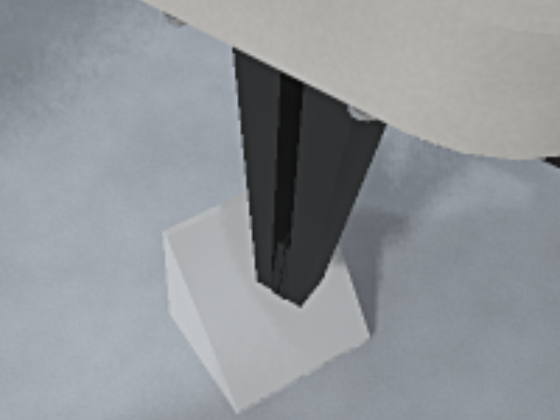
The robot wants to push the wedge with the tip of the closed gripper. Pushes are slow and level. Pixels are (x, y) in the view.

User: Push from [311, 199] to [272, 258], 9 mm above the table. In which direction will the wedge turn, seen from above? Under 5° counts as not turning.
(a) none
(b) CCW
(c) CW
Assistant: a
